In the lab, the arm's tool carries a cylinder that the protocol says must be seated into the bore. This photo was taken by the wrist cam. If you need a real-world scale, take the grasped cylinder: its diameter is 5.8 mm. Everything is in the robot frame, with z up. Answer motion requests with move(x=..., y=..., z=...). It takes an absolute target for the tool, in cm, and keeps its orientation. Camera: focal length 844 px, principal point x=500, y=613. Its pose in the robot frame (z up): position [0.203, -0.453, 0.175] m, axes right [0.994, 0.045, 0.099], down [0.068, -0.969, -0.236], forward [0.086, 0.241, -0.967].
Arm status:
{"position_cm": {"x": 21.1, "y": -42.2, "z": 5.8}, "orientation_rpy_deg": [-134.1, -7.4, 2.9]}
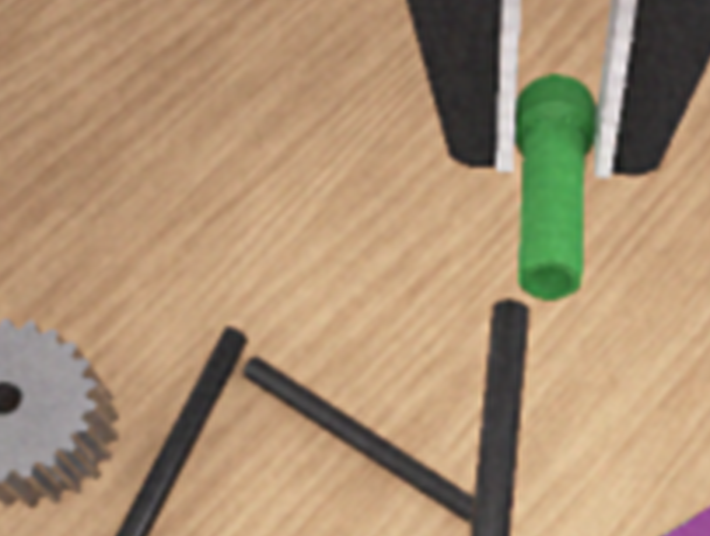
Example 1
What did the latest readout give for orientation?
[-134.1, -7.4, 2.9]

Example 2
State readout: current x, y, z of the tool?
{"x": 21.1, "y": -42.2, "z": 5.8}

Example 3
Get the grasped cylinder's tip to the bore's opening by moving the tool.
move(x=21.6, y=-42.0, z=6.2)

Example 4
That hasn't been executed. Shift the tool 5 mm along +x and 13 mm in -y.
move(x=21.6, y=-43.5, z=5.8)
